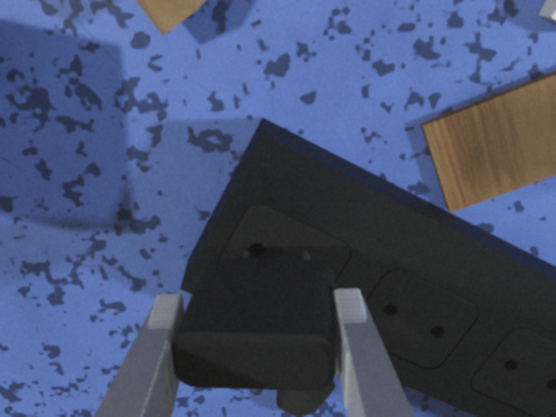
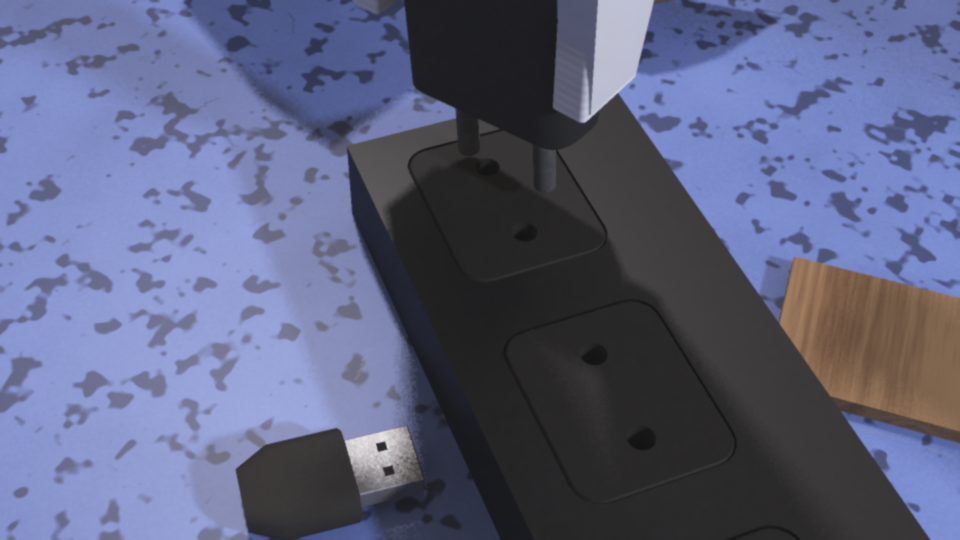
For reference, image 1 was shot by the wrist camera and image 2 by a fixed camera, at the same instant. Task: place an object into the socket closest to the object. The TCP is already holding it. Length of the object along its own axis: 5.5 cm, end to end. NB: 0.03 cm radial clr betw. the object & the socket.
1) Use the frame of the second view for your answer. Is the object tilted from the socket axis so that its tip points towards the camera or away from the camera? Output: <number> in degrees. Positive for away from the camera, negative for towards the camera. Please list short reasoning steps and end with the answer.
If it were straight, the object would be seen about 46° from end-on
It's seen about 50° from end-on
Its back end leans 50 - 46 = 4° away from the camera, so its tip points towards the camera
Answer: -4
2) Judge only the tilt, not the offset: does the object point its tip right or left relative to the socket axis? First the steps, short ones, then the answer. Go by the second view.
Tip at (506, 168)
30 mm back along its center line: (500, 42)
If it were straight, that would be at (512, 49)
The difference has a component of 12.2 px left
At about 5.53 px/mm, that's 12.2 / 5.53 = 2.2 mm
Its back end leans asin(2.2 / 30) = 4° that way, so its tip points right
Answer: Right
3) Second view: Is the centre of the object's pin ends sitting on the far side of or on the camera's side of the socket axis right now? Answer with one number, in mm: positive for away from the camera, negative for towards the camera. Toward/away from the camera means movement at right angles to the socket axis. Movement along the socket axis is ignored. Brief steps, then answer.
The second view: tip at (506, 168), socket at (505, 198)
The first view: tip at (273, 255), socket at (282, 261)
Let g be the gap along the axis, d the offset away from the second view's camera, and s the offset to the right in the second view
s ≈ -0.1 mm
In the second view it looks 6.0 mm out along the axis: 0.7 g + 0.72 d = 6.0
In the first view it looks -2.1 mm out along the axis: 0.48 g - 0.72 d - 0.5 s = -2.1
Solving: g = 3.3 mm, d = 5.2 mm
Answer: 5.2
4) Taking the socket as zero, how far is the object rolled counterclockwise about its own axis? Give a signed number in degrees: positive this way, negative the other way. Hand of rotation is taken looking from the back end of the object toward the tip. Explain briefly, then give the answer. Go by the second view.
Across its tip, its midline runs from (461, 147) to (553, 191)
Matched to the socket, that would run from (484, 135) to (529, 204)
So it's rolled about 29° counterclockwise
Answer: 29
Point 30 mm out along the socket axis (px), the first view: (285, 313)
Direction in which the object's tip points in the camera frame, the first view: [0.08, -0.38, 0.92]
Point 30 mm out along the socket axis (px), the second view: (511, 82)
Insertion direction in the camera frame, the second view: [-0.02, 0.66, 0.75]
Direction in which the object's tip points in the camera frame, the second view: [0.05, 0.71, 0.70]
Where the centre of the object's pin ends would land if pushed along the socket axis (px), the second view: (505, 180)
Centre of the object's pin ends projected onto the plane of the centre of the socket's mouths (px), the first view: (273, 250)
